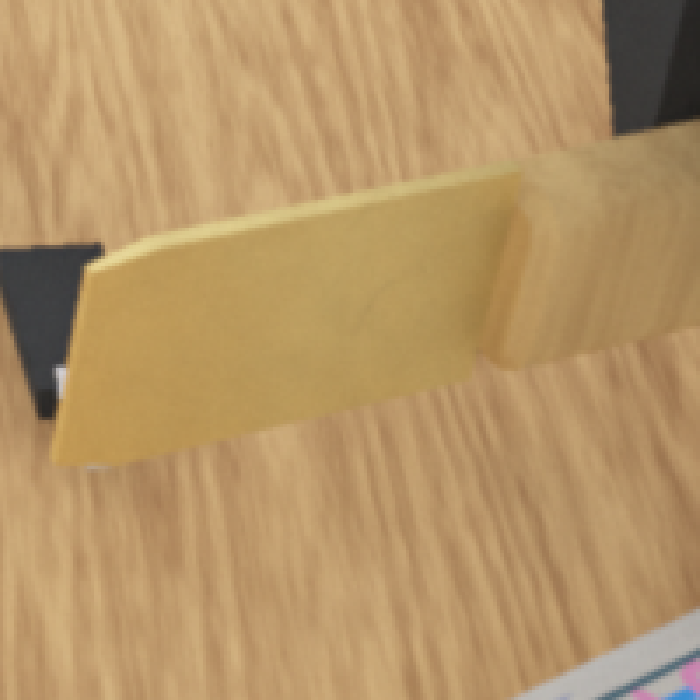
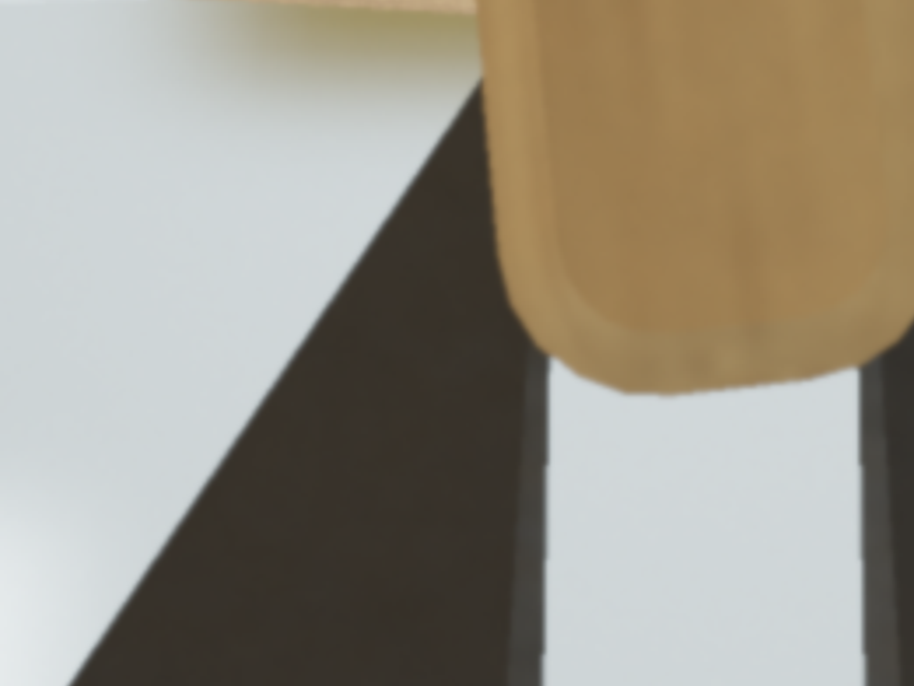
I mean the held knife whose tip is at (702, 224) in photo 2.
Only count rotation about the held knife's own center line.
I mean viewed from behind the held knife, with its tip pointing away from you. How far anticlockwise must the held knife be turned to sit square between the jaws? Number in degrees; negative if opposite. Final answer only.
-6
